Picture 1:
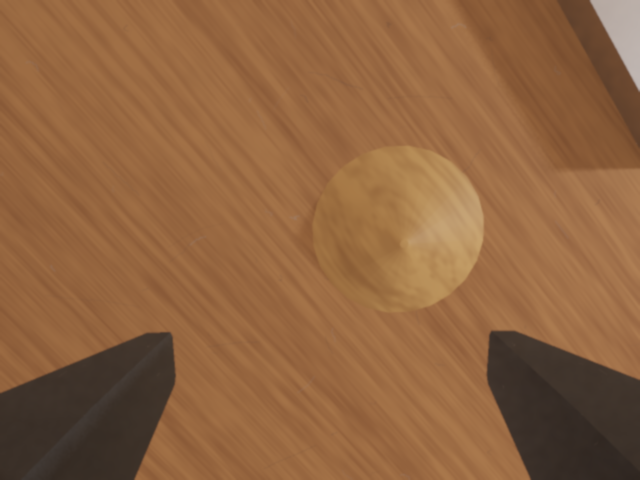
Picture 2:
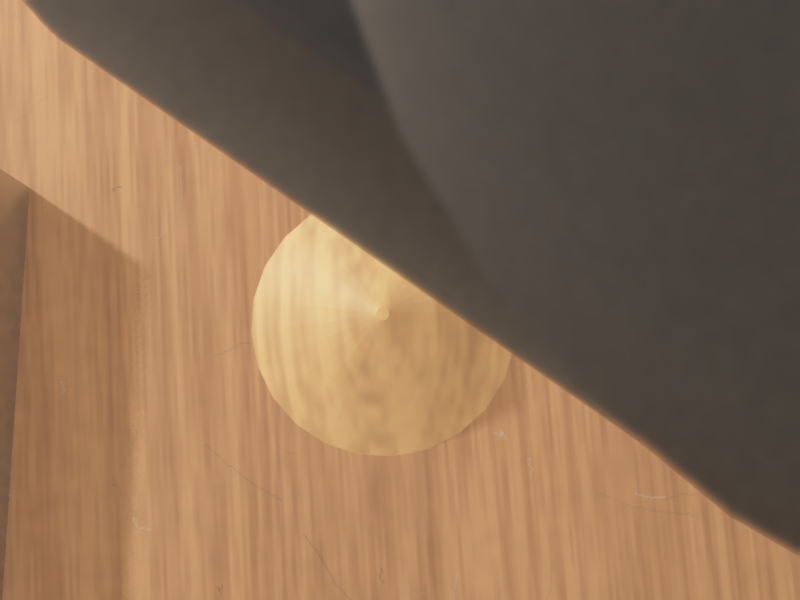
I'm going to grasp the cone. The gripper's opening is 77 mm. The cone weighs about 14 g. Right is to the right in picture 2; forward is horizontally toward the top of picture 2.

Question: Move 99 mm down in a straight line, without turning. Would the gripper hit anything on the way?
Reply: Yes.
